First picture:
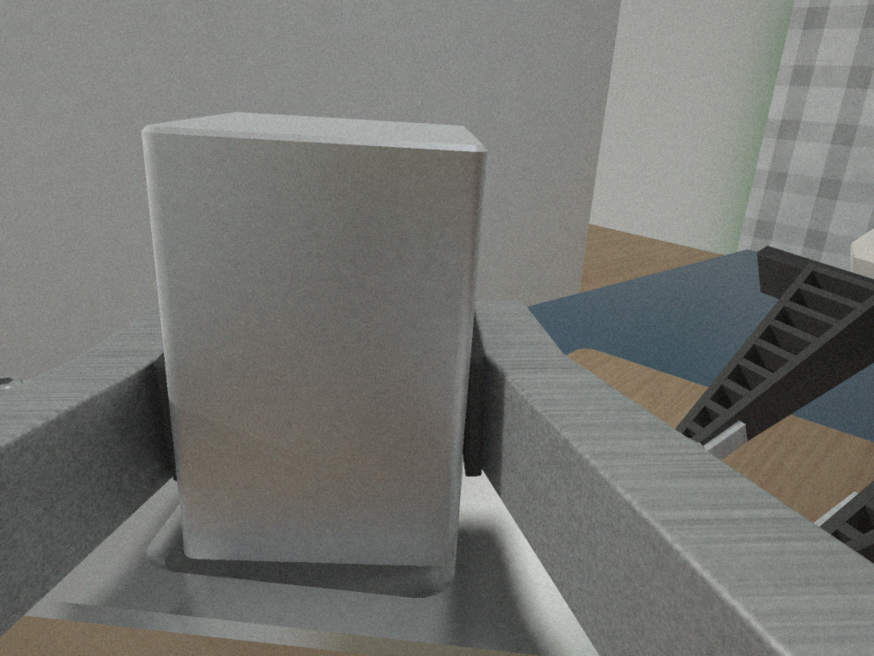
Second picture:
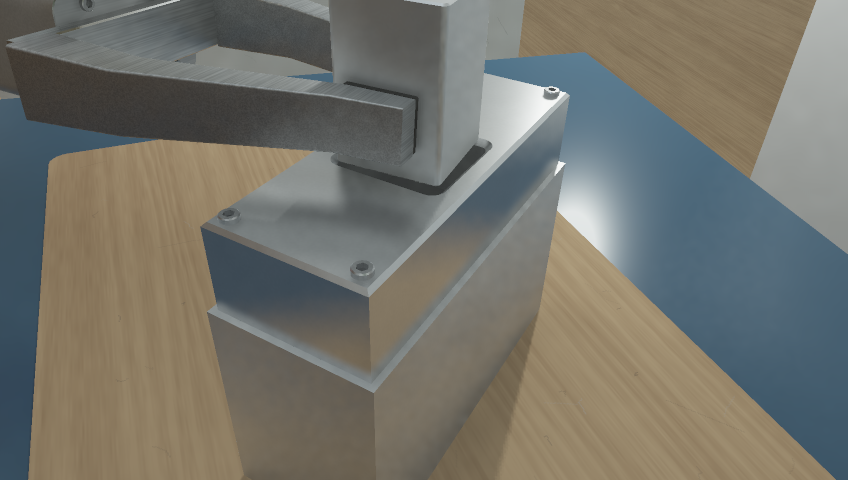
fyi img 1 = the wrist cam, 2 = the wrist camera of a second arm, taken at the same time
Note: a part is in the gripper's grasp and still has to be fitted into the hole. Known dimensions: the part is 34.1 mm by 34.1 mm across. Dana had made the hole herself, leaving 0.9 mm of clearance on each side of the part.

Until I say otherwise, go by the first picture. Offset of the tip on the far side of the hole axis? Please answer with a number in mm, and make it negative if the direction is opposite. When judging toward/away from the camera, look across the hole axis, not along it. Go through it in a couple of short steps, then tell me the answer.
The first picture: tip at (335, 486), hole at (328, 488)
The second picture: tip at (410, 149), hole at (413, 151)
Let g be the gap along the axis, d the offset away from the first picture's camera, and s the offset to the right in the first picture
s ≈ 1.0 mm
In the first picture it looks 0.4 mm out along the axis: 0.82 g + 0.57 d = 0.4
In the second picture it looks -1.0 mm across the axis (right is positive): 0.96 d - 0.29 s = -1.0
Solving: g = 1.0 mm, d = -0.7 mm
Answer: -0.7
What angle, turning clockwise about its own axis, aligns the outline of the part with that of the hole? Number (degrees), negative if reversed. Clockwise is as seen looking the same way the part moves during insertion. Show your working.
Across its tip, its midline runs from (224, 481) to (445, 489)
Matched to the hole, that would run from (228, 475) to (444, 496)
So it's rolled about 6° counterclockwise
Answer: 6
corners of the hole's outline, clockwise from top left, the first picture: (254, 420), (453, 439), (437, 588), (155, 558)
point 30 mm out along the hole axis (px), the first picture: (328, 301)
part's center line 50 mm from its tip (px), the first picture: (336, 141)
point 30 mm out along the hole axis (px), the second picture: (415, 59)
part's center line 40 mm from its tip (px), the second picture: (412, 22)
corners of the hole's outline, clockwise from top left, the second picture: (333, 160), (395, 116), (489, 143), (435, 193)
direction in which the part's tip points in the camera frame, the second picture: [-0.03, 0.81, 0.59]
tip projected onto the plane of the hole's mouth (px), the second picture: (410, 152)
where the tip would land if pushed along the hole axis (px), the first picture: (335, 491)
